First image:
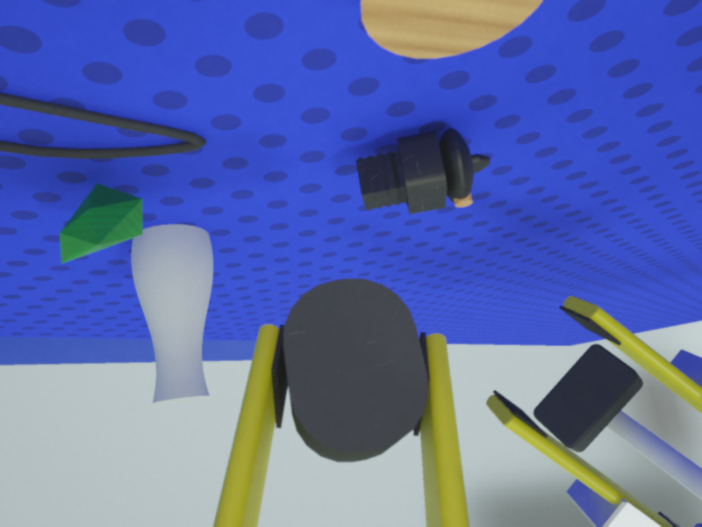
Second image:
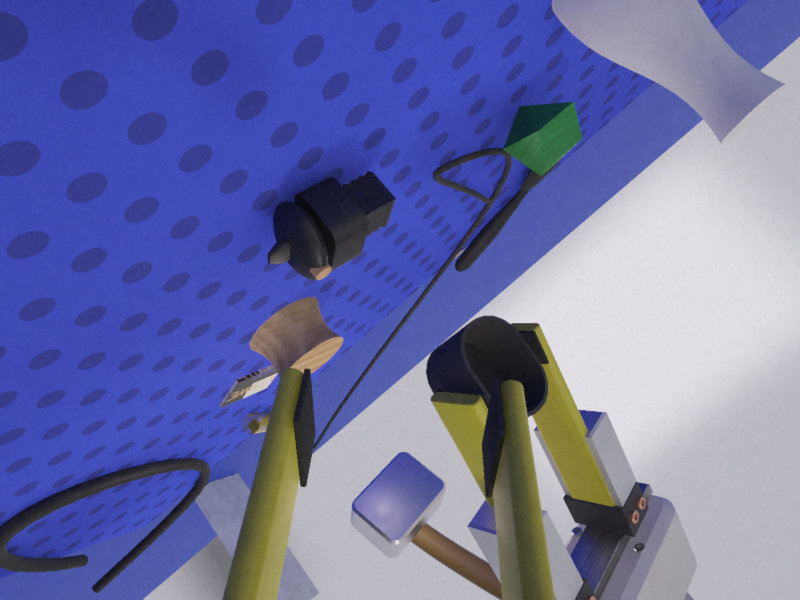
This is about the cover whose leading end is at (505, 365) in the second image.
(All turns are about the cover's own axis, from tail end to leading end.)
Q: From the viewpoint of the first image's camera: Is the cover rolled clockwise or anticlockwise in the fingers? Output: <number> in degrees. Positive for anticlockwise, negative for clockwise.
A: +13

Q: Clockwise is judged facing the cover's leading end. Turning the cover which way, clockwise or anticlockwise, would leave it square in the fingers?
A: Anticlockwise

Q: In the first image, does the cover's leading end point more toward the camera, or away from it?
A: Away

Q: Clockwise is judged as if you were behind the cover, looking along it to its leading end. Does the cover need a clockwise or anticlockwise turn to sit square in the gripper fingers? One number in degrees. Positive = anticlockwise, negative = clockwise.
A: -13
